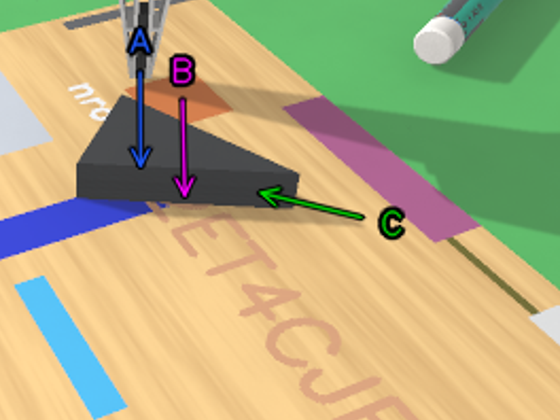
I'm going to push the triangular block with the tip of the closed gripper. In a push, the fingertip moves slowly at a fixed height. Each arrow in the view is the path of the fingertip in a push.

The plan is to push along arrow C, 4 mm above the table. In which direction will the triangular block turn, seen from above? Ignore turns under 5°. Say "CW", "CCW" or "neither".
neither
